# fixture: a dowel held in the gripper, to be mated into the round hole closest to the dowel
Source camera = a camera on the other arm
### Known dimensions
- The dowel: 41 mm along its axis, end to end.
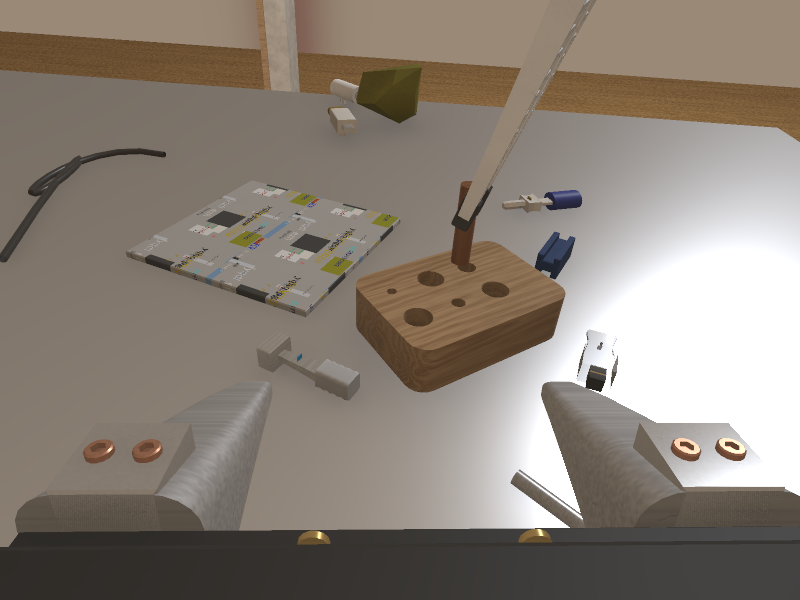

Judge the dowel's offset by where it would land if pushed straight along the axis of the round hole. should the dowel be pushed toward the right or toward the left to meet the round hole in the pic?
toward the right
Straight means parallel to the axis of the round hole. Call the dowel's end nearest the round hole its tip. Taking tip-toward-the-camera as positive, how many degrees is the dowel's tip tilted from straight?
2 degrees
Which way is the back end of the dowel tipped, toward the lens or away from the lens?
Away from the lens
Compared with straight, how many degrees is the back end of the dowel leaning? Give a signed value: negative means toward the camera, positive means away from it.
+2°
